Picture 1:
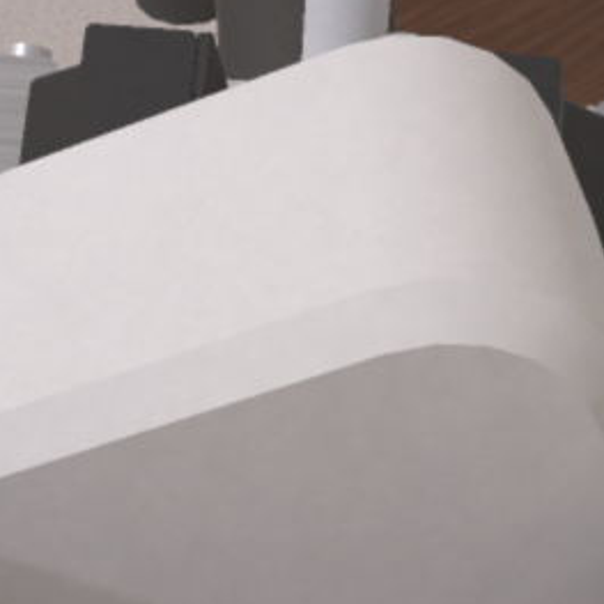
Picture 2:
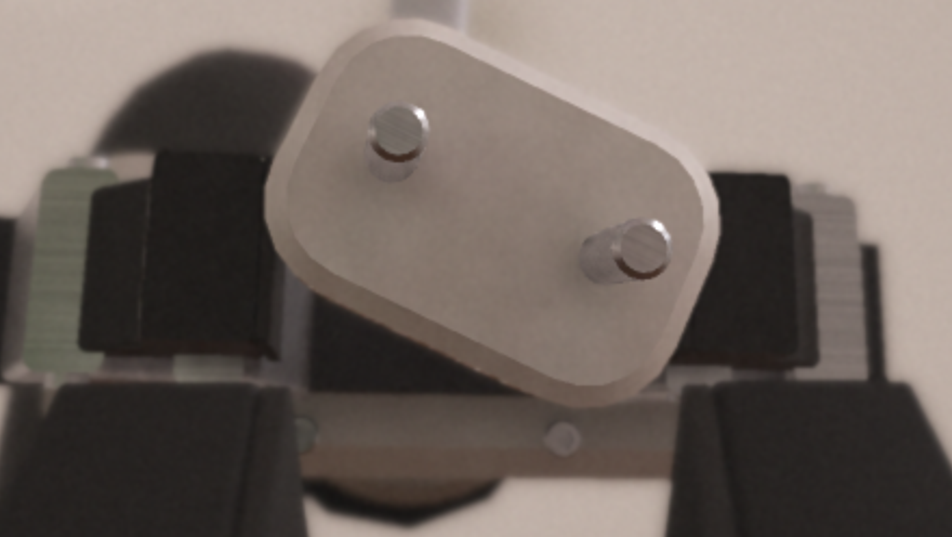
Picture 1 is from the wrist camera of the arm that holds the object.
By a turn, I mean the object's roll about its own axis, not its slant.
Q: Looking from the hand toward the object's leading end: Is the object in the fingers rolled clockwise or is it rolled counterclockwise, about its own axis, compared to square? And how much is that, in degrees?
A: Counterclockwise, 24°
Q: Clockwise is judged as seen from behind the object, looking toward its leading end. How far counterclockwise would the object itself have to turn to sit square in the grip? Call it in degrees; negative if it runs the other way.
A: -24
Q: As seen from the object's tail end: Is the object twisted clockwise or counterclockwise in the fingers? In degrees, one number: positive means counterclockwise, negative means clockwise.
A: 24
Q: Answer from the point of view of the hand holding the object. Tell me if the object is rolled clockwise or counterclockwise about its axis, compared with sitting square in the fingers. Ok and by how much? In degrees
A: Counterclockwise, 24°
